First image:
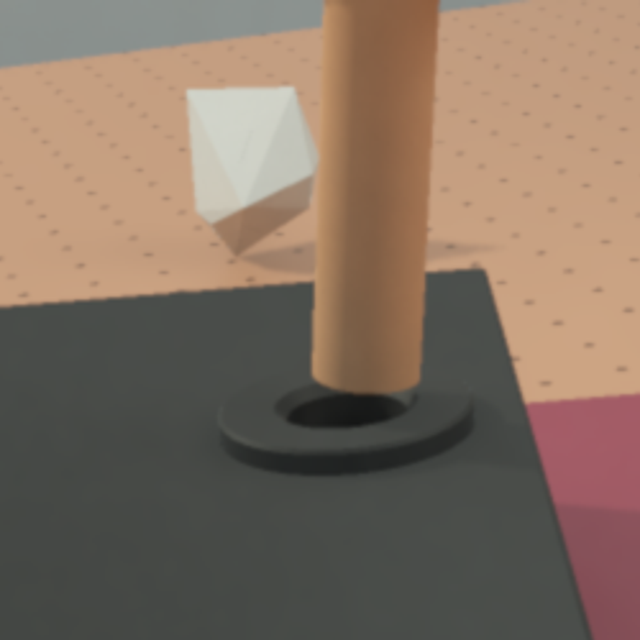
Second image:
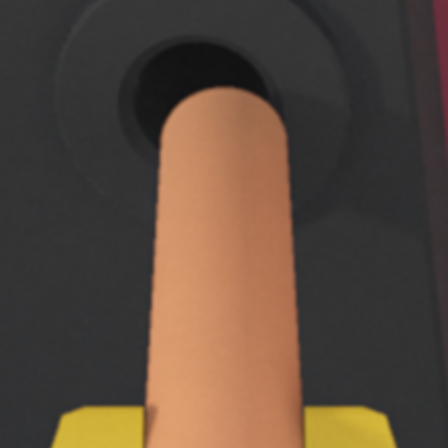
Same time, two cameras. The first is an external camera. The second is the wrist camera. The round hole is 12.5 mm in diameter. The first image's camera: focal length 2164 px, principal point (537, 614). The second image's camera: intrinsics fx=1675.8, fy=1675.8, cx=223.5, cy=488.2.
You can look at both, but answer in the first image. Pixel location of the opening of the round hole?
(346, 402)
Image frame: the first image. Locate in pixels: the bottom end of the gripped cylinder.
(366, 374)
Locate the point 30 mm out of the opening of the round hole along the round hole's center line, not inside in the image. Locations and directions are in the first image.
(318, 112)
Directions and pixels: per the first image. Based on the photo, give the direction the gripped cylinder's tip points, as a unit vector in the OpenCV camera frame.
[-0.07, 0.90, 0.43]
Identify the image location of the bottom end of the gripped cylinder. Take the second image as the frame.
(224, 145)
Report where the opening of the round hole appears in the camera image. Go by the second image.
(200, 112)
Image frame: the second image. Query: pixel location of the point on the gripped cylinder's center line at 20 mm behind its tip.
(224, 271)
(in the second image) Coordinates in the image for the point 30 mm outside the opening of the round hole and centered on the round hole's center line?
(146, 306)
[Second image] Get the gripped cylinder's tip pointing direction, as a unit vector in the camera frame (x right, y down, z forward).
[0.00, -0.65, 0.76]
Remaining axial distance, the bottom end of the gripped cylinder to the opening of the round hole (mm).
3 mm
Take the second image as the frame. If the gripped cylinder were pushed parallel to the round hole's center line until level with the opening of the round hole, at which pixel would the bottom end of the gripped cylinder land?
(228, 126)
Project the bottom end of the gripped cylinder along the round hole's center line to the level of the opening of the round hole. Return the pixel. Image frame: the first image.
(369, 406)
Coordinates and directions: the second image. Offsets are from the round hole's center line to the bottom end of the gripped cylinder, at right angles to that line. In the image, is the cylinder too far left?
No
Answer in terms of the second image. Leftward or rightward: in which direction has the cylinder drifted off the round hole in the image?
Rightward
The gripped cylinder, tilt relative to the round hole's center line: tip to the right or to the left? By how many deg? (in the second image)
left, 7°
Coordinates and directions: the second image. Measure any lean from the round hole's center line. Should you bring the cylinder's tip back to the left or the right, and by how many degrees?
The right, 7°
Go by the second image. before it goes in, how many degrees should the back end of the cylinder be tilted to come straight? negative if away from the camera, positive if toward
-2°
